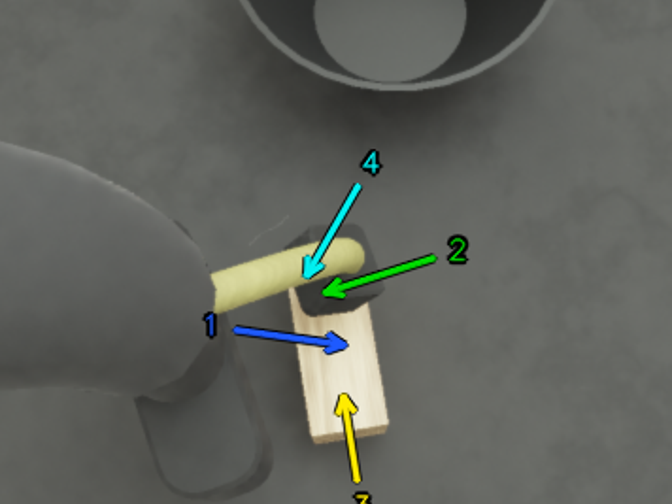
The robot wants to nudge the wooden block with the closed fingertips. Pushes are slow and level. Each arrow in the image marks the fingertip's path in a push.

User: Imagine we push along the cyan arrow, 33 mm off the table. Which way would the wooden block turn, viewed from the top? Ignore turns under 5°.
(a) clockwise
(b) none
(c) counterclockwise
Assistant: c

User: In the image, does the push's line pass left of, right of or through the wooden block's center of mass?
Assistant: Left of it

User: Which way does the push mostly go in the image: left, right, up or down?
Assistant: down

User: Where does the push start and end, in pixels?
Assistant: From (357, 186) to (306, 275)
